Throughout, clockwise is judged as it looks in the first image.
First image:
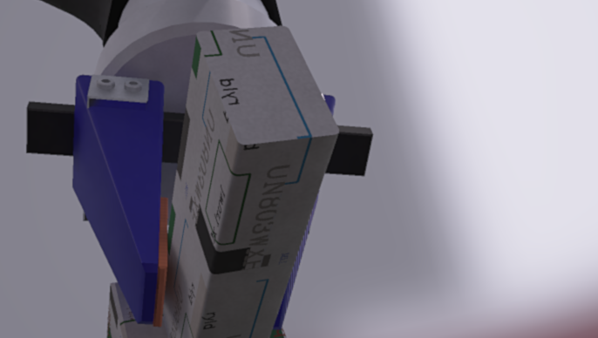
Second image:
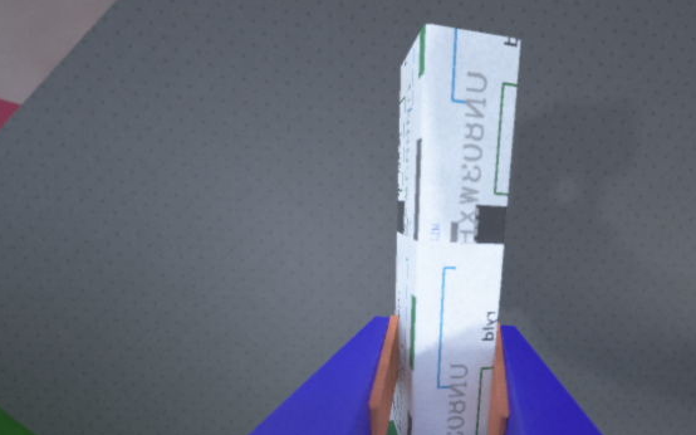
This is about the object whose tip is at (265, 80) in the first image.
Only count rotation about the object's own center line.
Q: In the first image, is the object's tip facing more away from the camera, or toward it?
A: toward
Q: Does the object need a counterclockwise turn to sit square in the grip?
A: no
